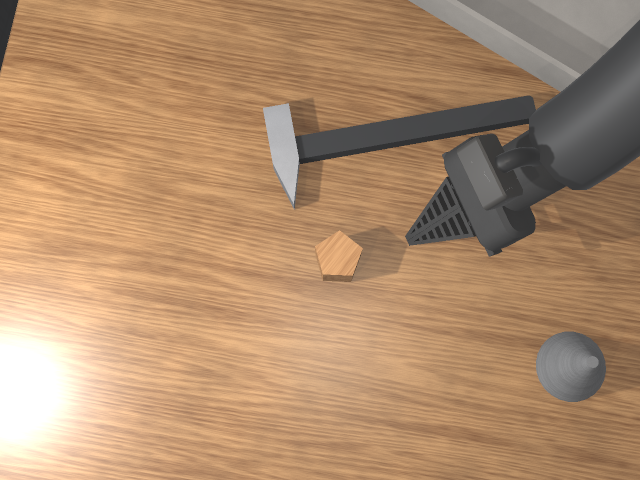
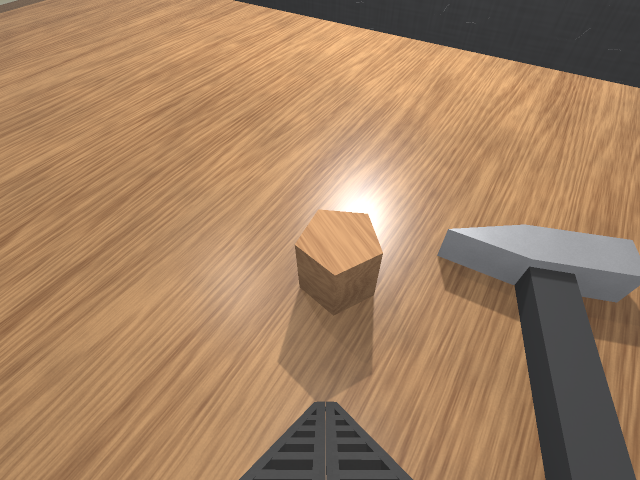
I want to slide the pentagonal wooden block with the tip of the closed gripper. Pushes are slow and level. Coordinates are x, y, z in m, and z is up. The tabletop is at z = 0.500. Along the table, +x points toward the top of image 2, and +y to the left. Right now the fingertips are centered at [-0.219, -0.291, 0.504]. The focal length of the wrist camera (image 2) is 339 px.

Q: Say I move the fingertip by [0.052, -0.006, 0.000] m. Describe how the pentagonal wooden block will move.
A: It slides along with almost no turn.
